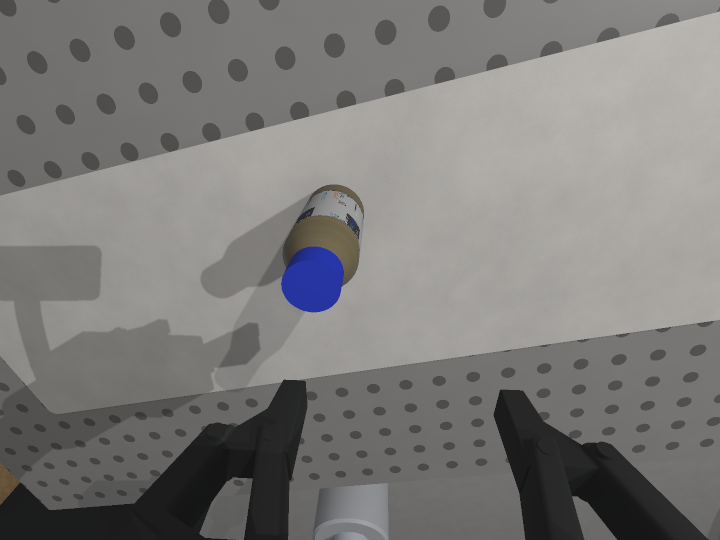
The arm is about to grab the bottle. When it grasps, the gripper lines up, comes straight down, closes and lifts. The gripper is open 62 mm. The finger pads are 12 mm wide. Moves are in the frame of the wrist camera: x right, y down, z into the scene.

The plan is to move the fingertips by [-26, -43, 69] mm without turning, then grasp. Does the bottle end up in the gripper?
Yes.

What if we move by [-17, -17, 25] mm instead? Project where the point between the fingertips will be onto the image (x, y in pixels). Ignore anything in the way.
[350, 334]

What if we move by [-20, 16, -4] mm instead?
[338, 453]

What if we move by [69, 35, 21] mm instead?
[575, 472]

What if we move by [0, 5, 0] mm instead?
[400, 413]

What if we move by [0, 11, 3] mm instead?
[399, 429]

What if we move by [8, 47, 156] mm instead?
[389, 388]

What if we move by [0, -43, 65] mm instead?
[386, 267]
